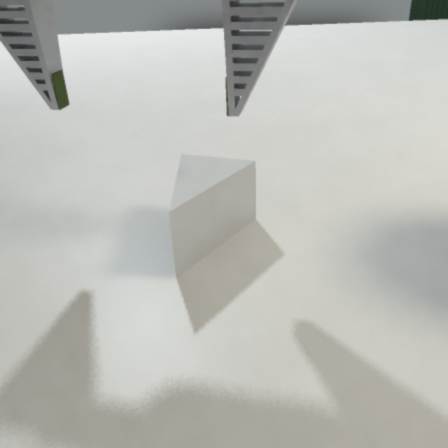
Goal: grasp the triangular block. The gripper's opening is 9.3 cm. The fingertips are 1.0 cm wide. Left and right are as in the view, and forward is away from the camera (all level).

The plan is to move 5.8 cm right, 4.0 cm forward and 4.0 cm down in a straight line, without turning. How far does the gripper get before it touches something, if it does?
All the way
